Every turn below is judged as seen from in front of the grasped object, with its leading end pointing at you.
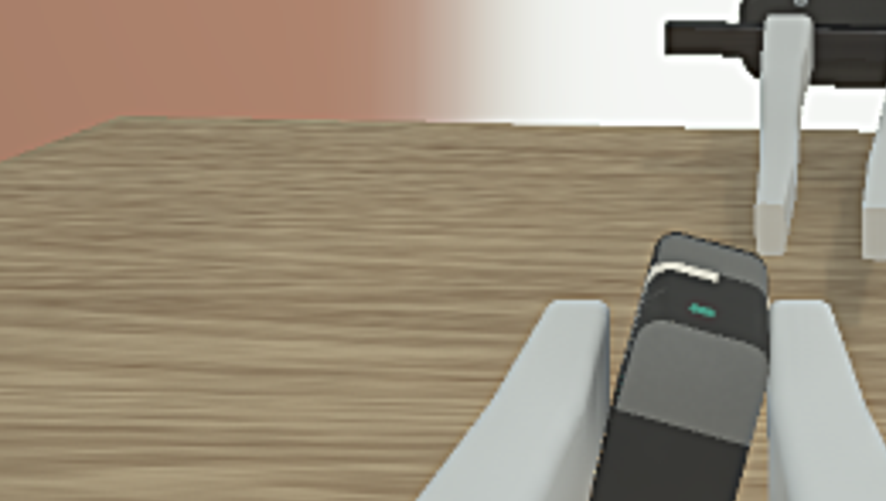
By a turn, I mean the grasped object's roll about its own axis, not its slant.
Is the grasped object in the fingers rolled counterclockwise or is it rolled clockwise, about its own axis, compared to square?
counterclockwise
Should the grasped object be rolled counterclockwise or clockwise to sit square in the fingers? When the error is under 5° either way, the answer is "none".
clockwise
